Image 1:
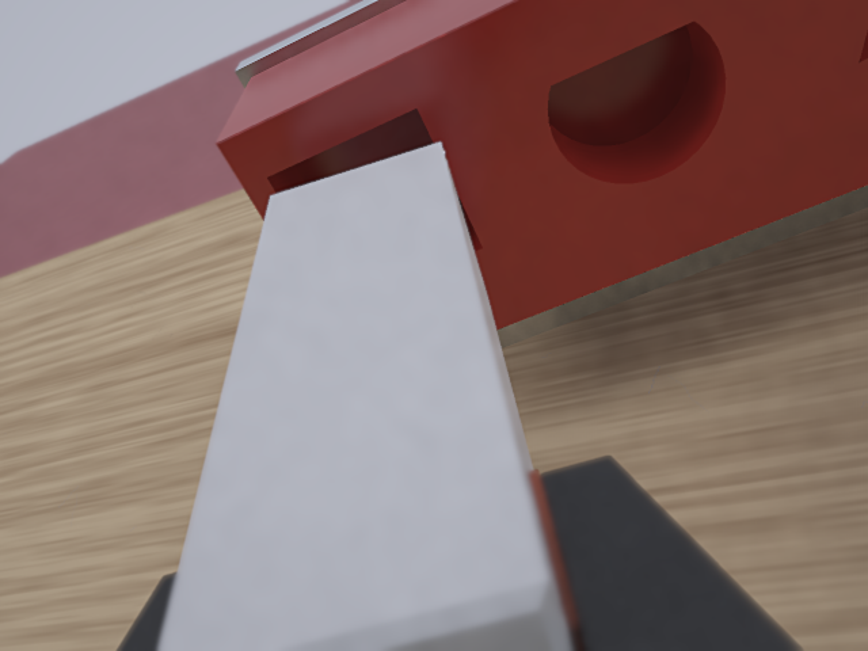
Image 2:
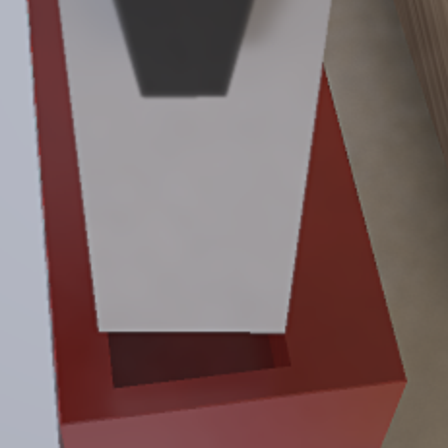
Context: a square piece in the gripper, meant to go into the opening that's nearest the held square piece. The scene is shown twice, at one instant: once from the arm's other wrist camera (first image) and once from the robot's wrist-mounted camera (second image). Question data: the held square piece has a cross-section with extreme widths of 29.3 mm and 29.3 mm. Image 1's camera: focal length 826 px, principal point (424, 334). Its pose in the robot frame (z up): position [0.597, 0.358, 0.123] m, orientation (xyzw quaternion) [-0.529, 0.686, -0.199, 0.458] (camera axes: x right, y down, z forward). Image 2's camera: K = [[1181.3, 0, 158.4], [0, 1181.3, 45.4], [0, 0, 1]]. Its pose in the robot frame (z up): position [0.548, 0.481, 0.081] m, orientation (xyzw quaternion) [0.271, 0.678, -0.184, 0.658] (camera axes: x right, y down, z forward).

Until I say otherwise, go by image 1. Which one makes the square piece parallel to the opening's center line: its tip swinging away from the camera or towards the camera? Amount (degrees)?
towards, 1.3°

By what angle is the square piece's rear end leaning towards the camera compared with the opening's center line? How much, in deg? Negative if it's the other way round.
1.3

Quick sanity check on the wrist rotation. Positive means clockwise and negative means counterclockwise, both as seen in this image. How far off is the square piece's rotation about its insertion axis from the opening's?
7.8°

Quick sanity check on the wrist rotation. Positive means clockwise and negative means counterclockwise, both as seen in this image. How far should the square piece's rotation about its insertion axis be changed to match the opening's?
-7.8°

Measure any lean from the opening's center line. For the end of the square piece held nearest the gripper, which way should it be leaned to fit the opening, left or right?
left

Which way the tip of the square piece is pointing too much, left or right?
It points too much to the left.
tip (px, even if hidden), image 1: (383, 243)
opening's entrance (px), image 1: (377, 213)
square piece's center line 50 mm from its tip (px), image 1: (391, 421)
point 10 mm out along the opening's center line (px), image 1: (376, 237)
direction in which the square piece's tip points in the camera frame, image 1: [-0.06, -0.53, 0.85]
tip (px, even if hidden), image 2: (191, 254)
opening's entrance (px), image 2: (190, 295)
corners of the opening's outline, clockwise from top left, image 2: (96, 229), (259, 210), (291, 366), (113, 388)
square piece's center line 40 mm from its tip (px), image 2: (192, 109)
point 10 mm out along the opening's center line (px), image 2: (190, 268)
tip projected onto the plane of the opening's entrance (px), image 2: (190, 288)
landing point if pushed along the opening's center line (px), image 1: (384, 212)
